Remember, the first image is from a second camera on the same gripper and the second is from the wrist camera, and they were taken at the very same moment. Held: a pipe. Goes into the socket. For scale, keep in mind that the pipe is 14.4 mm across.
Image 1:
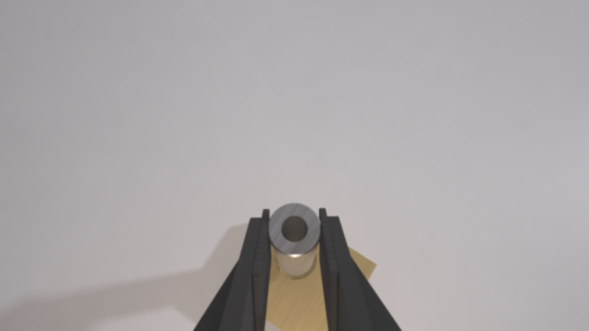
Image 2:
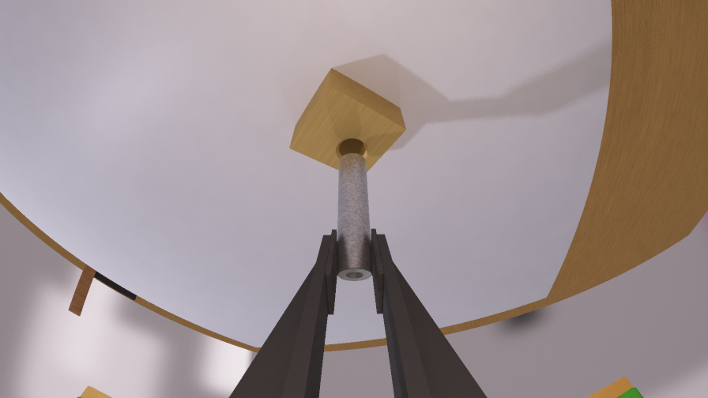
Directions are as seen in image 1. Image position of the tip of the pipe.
(295, 257)

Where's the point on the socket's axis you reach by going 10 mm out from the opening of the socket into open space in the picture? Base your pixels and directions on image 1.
(295, 257)

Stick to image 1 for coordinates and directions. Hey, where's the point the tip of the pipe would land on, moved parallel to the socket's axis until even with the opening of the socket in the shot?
(295, 258)

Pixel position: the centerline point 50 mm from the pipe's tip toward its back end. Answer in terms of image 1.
(294, 236)

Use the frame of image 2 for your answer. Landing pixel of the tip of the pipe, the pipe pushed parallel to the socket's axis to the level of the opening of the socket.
(352, 150)

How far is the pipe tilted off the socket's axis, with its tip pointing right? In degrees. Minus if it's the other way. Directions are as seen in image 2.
-0.2

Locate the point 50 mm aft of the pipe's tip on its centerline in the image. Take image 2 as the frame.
(354, 248)

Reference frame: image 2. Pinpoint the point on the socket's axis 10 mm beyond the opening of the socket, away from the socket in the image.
(352, 162)

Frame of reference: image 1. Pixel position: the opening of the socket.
(295, 258)

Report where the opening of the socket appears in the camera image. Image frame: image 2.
(352, 151)

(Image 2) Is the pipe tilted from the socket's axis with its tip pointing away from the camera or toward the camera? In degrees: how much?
toward, 4.6 degrees

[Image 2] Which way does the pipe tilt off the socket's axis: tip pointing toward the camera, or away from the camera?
toward

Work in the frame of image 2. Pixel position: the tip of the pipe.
(352, 162)

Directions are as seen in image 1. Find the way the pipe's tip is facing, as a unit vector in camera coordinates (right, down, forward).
[0.01, 0.34, 0.94]

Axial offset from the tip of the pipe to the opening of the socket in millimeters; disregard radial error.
10.4 mm
